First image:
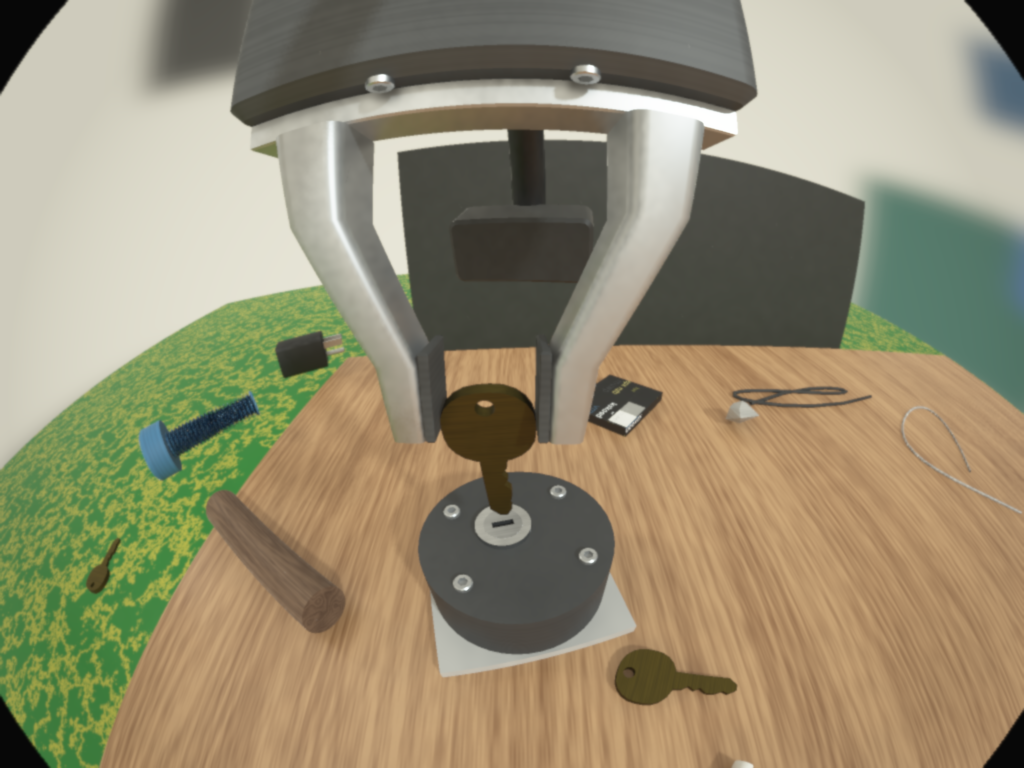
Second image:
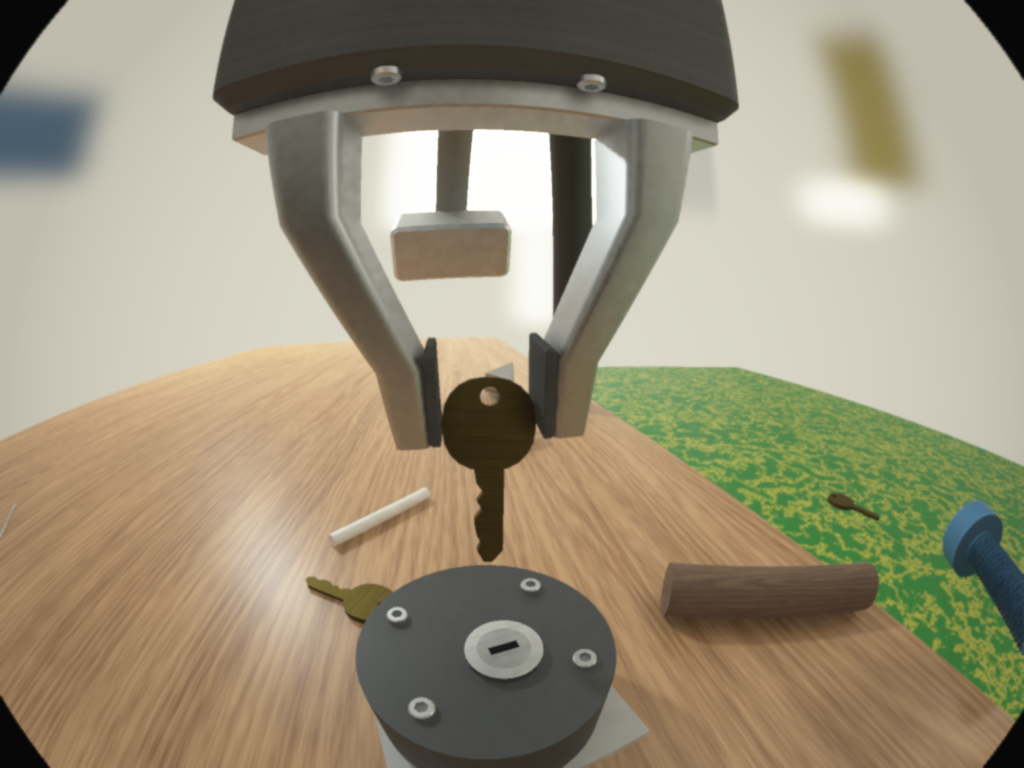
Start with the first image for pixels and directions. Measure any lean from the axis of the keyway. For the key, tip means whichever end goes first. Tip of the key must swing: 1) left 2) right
1

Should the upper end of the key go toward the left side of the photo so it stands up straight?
No

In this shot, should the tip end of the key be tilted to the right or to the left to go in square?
It should be tilted to the left.

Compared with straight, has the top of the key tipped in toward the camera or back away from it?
It has tipped 9 degrees in toward the camera.

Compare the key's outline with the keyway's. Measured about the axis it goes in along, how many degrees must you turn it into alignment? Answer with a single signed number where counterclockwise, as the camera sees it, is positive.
+13 degrees

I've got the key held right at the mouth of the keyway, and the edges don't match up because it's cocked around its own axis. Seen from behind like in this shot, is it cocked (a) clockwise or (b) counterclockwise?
a

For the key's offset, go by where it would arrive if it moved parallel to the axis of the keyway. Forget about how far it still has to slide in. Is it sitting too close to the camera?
Yes

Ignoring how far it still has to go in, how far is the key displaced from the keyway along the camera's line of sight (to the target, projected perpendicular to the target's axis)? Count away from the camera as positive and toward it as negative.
-12.3 mm

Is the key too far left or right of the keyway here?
right

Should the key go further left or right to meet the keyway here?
left

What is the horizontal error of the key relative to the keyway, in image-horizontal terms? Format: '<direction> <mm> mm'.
right 0.7 mm
